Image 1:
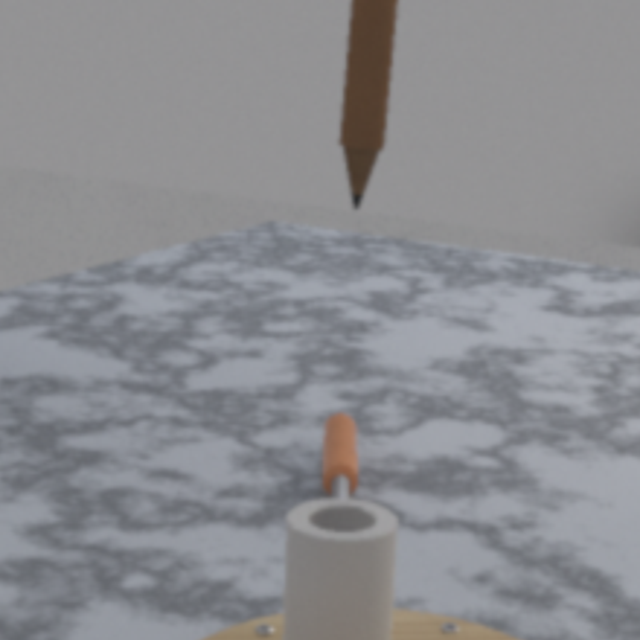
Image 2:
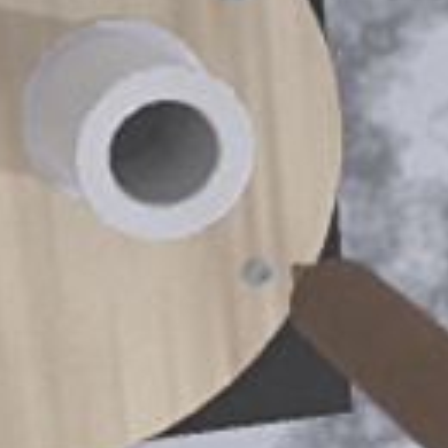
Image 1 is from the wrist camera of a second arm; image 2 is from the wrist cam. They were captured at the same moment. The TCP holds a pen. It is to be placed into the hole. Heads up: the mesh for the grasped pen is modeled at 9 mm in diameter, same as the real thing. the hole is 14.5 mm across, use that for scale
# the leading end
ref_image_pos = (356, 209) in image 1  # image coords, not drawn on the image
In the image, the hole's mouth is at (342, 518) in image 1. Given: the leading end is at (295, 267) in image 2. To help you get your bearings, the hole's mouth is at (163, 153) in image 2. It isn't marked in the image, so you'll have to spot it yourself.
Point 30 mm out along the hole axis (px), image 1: (348, 383)
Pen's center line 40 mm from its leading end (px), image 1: (374, 2)
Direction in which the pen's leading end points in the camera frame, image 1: [-0.10, 0.97, 0.23]
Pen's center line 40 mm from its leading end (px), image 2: (439, 391)
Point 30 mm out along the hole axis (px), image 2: (215, 197)
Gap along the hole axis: 66.4 mm
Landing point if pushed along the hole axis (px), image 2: (163, 154)
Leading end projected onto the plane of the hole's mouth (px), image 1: (342, 518)
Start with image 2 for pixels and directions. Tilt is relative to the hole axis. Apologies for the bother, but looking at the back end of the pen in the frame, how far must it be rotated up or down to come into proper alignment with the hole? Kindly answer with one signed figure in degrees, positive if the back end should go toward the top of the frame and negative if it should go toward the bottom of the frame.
+2°
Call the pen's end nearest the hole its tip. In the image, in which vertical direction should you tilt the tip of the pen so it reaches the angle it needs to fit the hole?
Down
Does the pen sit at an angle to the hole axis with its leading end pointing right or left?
Left
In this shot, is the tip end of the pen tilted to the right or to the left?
It's tilted to the left.
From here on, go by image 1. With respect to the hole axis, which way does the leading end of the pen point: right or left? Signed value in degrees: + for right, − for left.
-3
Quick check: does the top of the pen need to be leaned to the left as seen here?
Yes.
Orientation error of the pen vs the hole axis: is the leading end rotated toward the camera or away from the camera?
Toward
